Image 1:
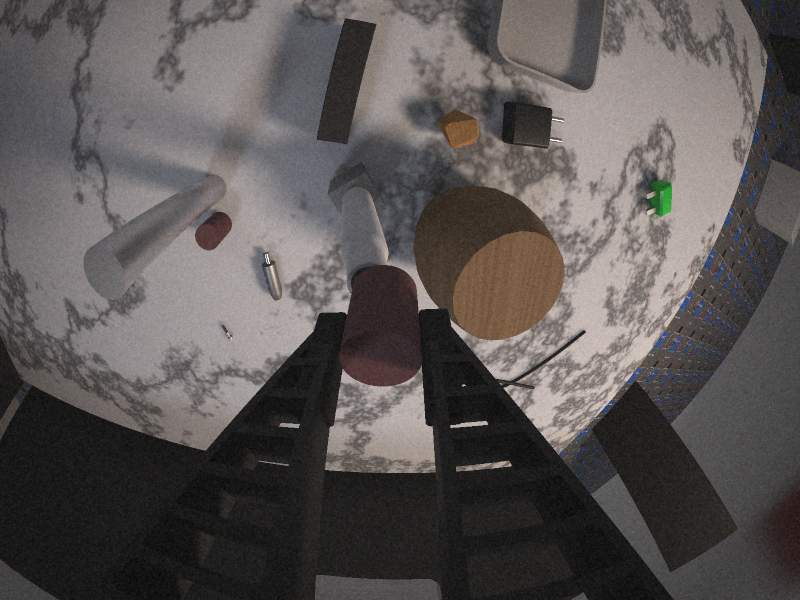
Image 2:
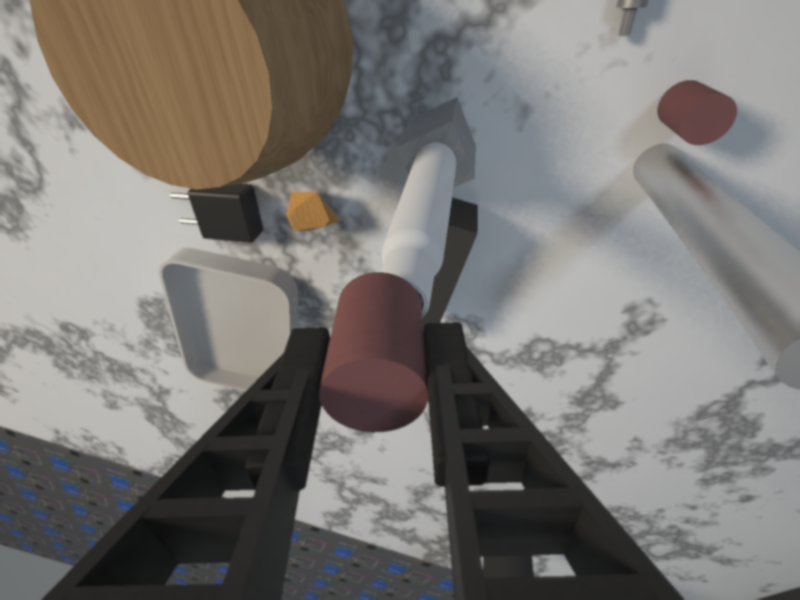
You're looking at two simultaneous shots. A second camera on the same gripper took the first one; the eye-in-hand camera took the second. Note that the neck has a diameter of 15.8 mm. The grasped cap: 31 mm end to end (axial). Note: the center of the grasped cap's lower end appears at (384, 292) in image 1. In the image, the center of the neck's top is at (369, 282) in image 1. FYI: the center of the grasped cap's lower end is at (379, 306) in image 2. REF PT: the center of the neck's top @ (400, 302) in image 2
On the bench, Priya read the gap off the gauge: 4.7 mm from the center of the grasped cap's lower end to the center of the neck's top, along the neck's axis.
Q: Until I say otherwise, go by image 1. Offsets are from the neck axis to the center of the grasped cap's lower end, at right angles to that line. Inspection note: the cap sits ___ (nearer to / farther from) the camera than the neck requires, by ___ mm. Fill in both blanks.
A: Farther from, 2 mm

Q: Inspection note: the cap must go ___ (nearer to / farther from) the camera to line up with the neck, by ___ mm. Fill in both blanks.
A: Nearer to, 2 mm

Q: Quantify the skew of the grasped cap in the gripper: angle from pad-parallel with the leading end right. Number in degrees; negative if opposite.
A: 0

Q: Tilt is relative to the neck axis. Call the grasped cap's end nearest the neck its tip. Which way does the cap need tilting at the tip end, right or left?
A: Left

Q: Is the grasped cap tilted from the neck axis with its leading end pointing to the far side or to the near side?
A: near side

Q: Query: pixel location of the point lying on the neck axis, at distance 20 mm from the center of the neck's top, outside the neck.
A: (374, 316)

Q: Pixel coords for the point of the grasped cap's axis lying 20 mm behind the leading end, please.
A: (382, 332)

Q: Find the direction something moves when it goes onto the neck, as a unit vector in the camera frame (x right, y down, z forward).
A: [-0.16, -0.52, 0.84]

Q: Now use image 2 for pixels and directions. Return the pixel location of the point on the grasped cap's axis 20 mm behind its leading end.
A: (376, 359)

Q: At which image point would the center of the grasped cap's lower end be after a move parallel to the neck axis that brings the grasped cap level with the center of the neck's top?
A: (383, 296)

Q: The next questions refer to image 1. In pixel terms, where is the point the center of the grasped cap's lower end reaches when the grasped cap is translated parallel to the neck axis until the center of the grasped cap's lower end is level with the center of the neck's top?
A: (383, 285)
